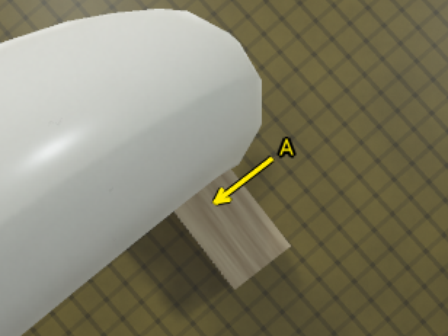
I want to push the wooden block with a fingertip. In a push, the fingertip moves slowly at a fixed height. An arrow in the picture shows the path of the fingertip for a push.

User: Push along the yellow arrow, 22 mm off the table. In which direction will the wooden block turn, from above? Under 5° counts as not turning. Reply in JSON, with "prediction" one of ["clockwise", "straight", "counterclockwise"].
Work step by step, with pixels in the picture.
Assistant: The push goes from (270, 159) to (216, 201).
In the picture, it goes mostly left.
The center of mass is at (228, 226).
The push's line passes above the center of mass.
Pushing left, above the center of mass, turns it counterclockwise.
Answer: {"prediction": "counterclockwise"}
